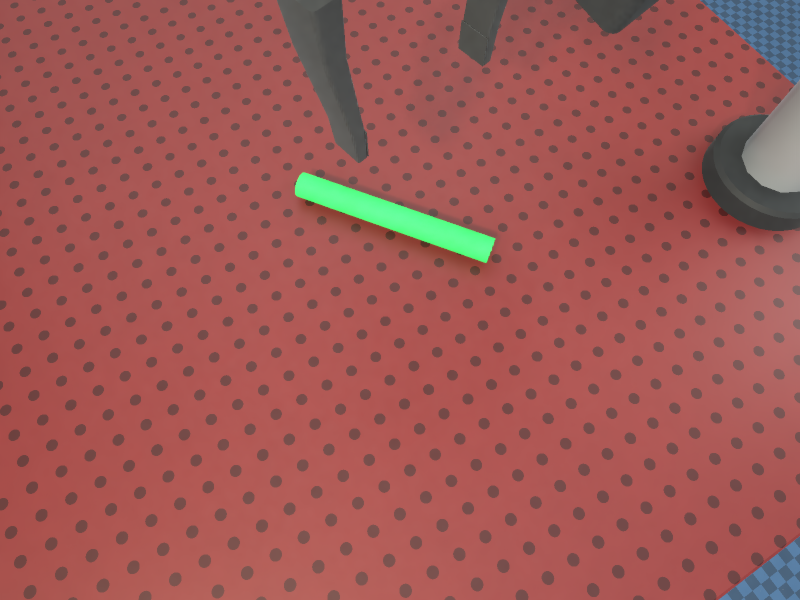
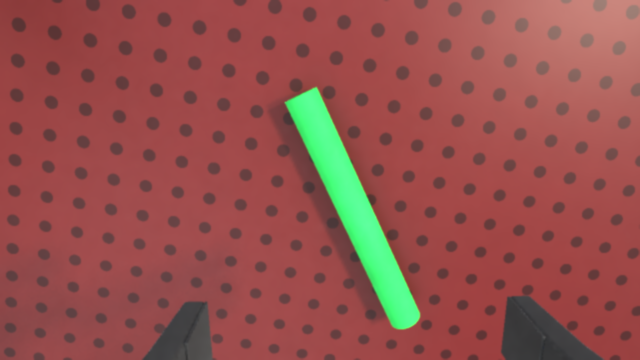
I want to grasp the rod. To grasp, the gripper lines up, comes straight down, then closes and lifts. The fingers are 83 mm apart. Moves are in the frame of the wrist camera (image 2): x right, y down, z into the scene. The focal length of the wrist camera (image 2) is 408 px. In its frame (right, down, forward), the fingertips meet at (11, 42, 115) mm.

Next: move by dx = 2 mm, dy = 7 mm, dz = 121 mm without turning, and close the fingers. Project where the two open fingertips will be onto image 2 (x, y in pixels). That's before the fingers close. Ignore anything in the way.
(270, 265) and (413, 262)

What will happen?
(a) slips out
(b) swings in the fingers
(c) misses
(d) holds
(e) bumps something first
d
